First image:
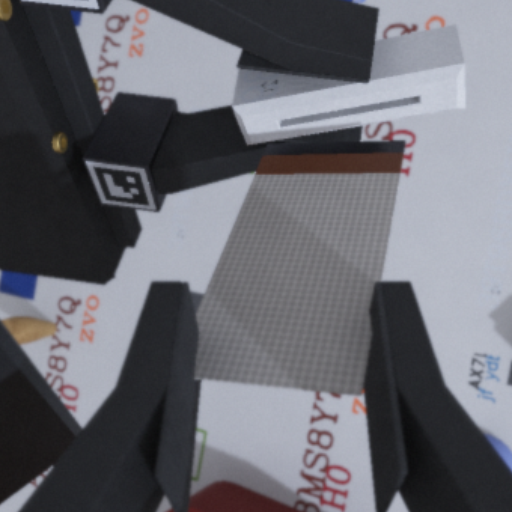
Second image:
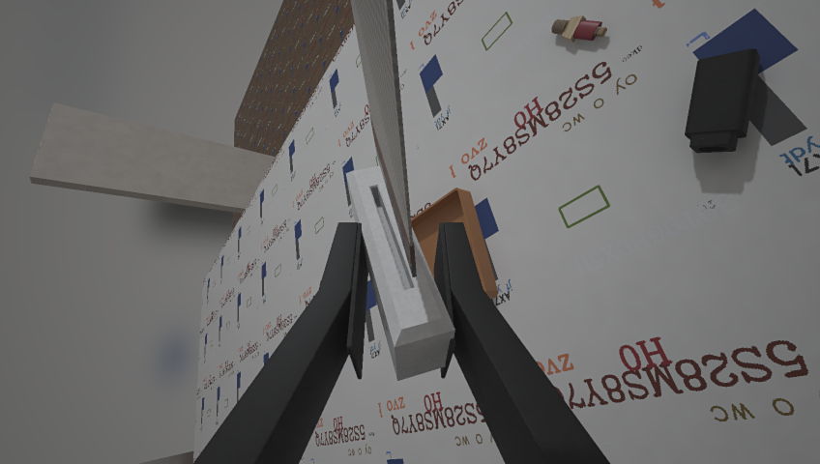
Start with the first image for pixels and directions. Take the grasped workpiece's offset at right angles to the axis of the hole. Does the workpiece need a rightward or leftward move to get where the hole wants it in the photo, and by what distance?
Rightward, 2.6 mm
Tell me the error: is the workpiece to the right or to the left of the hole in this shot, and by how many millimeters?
To the left, 2.6 millimeters
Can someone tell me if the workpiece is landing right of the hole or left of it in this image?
It's landing left of it.
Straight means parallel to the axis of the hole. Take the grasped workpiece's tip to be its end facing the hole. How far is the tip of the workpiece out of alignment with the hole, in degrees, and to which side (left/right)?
10.0 degrees, right
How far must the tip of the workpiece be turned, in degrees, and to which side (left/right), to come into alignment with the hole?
10.0 degrees, left
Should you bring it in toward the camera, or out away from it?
In toward the camera
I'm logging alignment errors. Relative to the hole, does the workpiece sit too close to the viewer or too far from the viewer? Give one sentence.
It sits too far from the viewer.
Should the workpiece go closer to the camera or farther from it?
Closer
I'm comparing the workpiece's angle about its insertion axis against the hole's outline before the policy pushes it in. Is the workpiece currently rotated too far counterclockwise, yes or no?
No.
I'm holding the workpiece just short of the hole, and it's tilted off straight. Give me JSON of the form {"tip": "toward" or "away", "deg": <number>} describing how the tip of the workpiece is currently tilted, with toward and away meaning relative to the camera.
{"tip": "away", "deg": 3.2}
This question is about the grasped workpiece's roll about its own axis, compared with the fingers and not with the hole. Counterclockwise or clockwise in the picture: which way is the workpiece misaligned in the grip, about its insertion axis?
counterclockwise
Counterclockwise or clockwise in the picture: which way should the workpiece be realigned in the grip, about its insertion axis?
clockwise
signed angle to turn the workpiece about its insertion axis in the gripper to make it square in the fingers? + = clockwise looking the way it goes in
+12.8°
